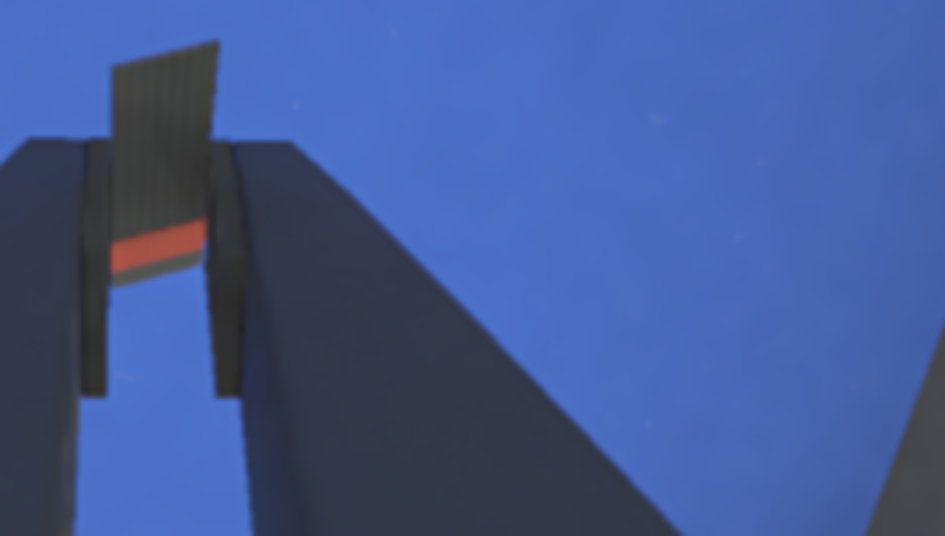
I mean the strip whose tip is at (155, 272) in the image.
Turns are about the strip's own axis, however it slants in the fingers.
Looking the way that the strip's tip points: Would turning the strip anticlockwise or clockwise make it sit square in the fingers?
clockwise
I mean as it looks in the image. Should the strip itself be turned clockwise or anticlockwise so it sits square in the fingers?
clockwise
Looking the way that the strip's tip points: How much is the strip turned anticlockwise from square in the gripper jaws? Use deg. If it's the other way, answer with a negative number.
17
